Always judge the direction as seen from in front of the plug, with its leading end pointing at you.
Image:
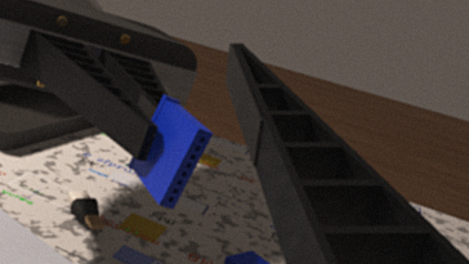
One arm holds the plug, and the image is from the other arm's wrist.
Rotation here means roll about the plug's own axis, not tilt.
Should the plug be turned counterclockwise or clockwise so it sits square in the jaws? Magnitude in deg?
Counterclockwise, 8°
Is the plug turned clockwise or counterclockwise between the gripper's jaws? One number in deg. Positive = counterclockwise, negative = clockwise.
-8
